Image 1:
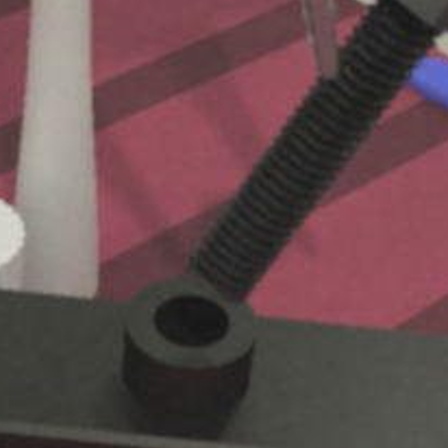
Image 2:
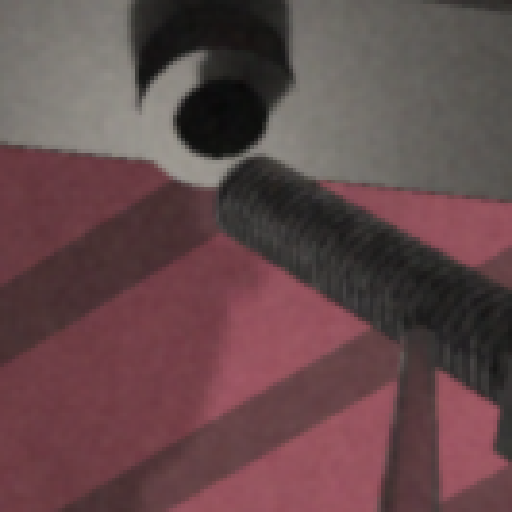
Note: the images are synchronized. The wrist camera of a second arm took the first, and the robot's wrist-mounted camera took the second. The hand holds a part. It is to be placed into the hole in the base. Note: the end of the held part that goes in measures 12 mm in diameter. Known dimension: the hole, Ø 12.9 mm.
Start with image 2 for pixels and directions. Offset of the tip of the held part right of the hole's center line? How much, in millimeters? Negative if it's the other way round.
1.7
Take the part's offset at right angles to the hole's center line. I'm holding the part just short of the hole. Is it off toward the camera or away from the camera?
It's off away from the camera.
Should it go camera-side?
Yes.
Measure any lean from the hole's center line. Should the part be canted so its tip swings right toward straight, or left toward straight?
Right
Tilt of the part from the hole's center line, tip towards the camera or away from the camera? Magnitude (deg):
4 degrees away
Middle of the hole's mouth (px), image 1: (191, 320)
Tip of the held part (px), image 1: (215, 280)
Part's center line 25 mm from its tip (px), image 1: (303, 160)
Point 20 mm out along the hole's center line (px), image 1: (201, 229)
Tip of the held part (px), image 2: (248, 195)
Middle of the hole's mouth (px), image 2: (221, 120)
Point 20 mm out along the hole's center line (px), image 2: (236, 203)
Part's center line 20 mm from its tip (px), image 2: (345, 253)
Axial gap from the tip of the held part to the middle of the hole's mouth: 12.6 mm
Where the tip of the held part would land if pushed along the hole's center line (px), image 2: (238, 144)
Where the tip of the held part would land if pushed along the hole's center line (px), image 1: (208, 337)
